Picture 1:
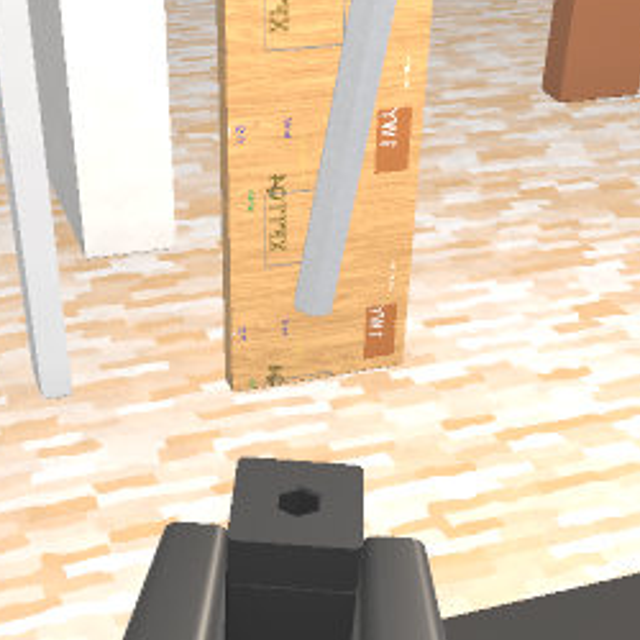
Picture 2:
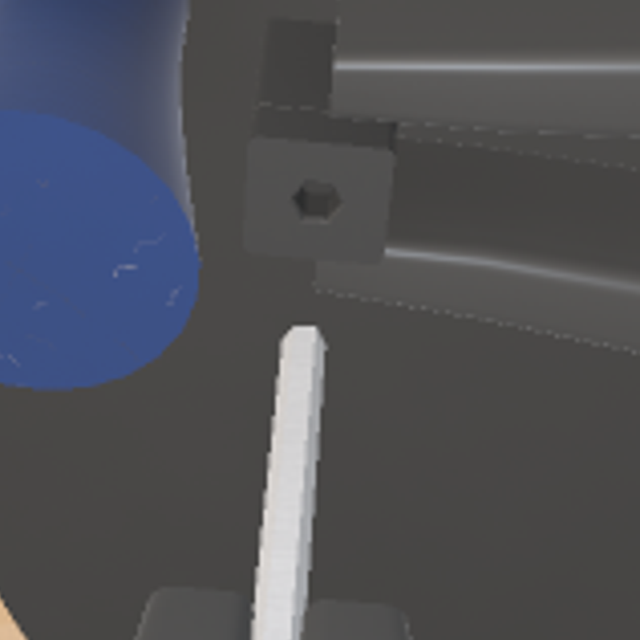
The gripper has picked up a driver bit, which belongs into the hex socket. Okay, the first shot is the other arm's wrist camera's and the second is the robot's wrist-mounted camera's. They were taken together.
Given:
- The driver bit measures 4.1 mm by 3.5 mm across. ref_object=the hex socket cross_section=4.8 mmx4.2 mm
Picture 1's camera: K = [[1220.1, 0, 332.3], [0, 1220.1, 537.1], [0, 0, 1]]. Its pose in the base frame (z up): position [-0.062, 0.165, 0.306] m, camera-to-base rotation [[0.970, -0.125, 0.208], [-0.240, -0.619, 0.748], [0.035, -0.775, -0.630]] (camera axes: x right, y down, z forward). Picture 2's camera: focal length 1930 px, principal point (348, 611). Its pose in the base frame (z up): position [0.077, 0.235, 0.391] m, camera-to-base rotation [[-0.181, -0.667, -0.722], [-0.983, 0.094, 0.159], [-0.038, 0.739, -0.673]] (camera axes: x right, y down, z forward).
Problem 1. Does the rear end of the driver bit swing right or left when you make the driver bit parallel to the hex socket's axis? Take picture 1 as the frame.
Left
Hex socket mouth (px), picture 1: (297, 500)
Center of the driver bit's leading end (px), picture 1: (312, 307)
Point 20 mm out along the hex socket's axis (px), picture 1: (309, 336)
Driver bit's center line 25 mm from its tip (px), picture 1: (365, 40)
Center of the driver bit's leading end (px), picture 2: (304, 341)
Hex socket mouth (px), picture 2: (317, 202)
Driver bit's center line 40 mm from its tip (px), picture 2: (279, 609)
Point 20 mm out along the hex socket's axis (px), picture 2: (307, 322)
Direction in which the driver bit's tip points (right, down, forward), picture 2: [0.03, -0.63, 0.78]
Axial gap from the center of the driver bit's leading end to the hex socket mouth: 23.0 mm
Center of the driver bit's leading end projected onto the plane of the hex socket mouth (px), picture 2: (315, 202)
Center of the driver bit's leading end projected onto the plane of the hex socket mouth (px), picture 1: (298, 500)
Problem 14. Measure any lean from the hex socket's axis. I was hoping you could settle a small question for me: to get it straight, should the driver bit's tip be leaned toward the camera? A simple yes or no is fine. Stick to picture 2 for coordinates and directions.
Yes
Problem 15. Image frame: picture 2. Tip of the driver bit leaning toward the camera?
No
